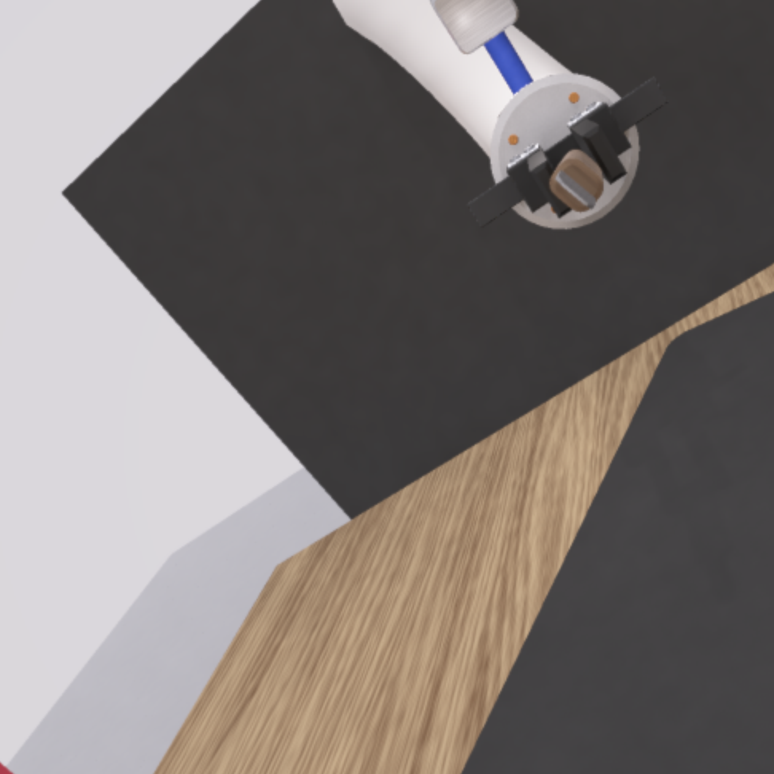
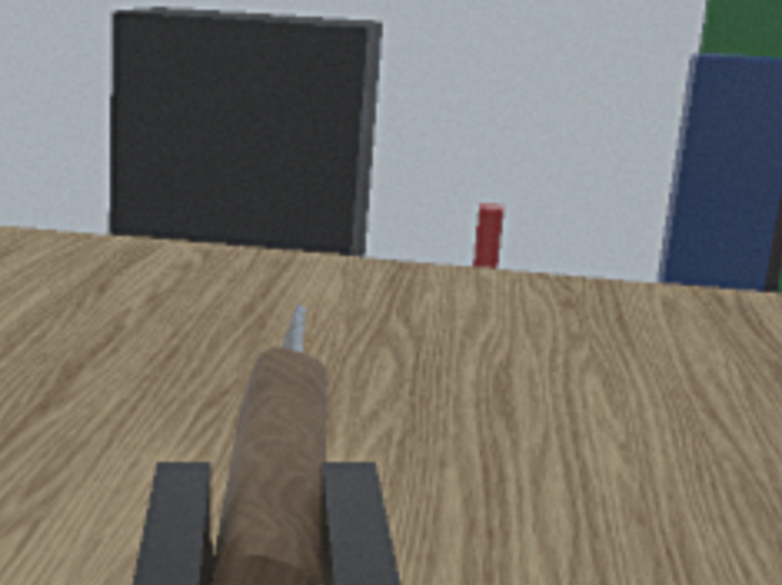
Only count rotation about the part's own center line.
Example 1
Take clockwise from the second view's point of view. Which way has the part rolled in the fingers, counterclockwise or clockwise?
clockwise
